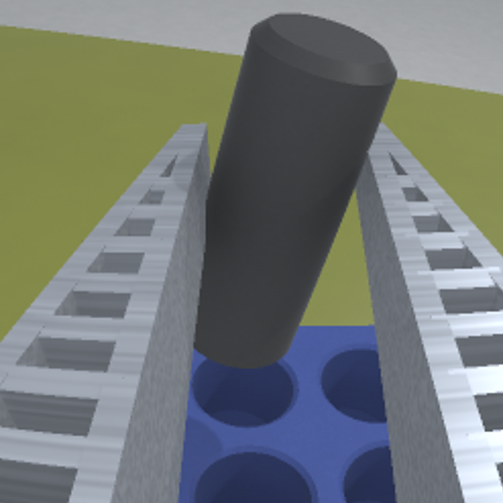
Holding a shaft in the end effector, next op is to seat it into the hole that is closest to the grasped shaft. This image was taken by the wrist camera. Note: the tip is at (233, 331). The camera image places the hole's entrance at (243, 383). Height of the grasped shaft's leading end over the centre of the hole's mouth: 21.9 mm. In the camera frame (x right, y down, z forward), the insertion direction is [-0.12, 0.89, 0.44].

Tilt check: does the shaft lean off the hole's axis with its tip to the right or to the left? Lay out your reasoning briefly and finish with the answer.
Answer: Tip at (233, 331)
50 mm back along its center line: (314, 82)
If it were straight, that would be at (263, 75)
The difference has a component of 52.1 px to the right
At about 7.16 px/mm, that's 52.1 / 7.16 = 7.3 mm
Its rear end leans asin(7.3 / 50) = 8° that way, so its tip points to the left
Answer: left
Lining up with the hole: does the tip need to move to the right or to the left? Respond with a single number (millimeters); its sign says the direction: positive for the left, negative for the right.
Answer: -3.2
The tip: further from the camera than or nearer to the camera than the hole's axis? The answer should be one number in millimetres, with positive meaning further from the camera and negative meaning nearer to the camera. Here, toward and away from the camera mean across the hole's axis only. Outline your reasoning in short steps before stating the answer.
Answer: Tip at (233, 331), hole at (243, 383)
Gap along the axis ≈ 21.9 mm
Pushed straight in, it lands at (224, 403)
Its miss has a component of 22.4 px nearer to the camera
Scale that way ≈ 3.69 px/mm
Offset = 22.4 / 3.69 = 6.1 mm
Answer: -6.1
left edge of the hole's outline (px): (192, 376)
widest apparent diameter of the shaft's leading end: 95 px
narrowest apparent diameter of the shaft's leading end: 65 px
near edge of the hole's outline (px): (238, 423)
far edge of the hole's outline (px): (247, 347)
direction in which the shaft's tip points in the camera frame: [-0.27, 0.87, 0.42]
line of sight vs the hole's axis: 40°
